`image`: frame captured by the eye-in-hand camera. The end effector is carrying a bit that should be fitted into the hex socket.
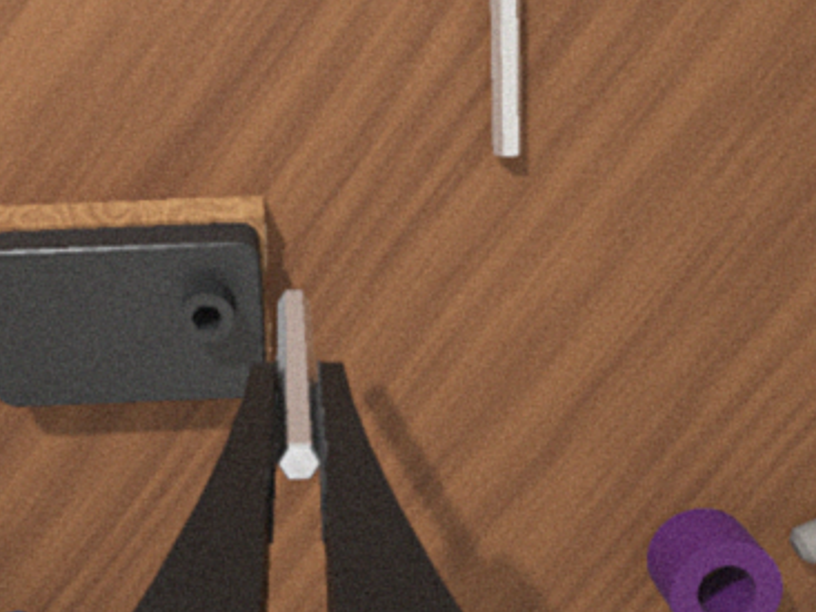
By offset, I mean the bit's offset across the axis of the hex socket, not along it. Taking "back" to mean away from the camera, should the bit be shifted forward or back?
back
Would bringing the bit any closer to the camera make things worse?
Yes
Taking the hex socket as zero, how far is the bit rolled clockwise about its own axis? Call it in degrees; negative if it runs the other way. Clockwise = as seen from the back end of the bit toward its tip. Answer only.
2
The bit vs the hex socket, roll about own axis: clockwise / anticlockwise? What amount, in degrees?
2° clockwise
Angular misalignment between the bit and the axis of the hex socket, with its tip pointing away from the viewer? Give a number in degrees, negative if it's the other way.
5
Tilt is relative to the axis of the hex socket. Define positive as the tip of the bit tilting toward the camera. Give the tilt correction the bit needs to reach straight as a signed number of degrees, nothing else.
5
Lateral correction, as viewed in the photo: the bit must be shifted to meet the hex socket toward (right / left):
Left
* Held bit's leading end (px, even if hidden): [294, 302]
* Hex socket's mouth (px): [207, 318]
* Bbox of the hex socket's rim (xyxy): [191, 305, 222, 331]
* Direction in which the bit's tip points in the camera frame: [-0.02, -0.27, 0.96]
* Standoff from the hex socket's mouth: 8 mm
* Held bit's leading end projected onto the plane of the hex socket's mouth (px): [293, 286]
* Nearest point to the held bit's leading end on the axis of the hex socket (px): [204, 334]
